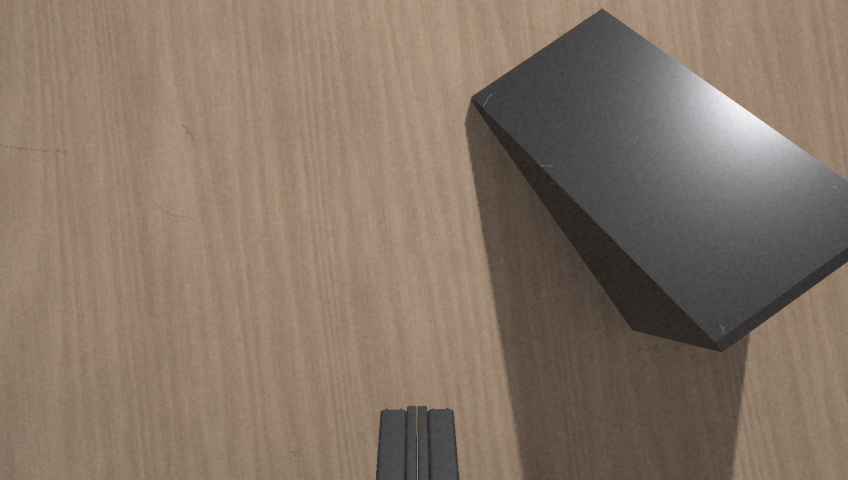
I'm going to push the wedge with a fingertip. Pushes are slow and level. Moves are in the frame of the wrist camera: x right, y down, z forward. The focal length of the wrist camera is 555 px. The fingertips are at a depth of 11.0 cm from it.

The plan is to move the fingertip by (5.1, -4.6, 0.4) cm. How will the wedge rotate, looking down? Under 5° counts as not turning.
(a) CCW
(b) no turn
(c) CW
b

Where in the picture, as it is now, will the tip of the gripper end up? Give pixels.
(664, 198)

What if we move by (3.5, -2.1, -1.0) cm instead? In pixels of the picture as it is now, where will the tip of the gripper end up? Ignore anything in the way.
(610, 327)

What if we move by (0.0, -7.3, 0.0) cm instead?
(417, 61)

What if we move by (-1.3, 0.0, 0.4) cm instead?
(352, 420)

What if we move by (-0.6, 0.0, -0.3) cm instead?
(386, 431)
